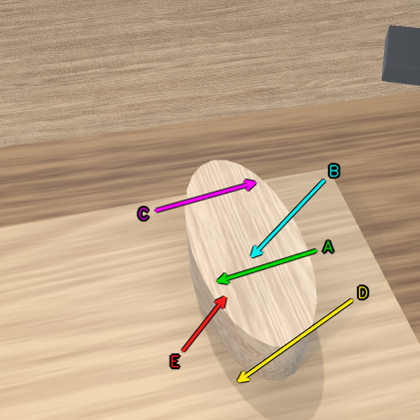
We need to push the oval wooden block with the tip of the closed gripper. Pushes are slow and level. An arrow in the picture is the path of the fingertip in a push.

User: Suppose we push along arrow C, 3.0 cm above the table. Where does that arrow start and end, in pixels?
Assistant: From [156, 210] to [254, 182]

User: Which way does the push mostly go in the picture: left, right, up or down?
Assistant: right

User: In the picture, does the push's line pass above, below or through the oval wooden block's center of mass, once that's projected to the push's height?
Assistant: Above it

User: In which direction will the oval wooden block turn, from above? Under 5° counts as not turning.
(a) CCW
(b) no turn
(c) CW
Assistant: c
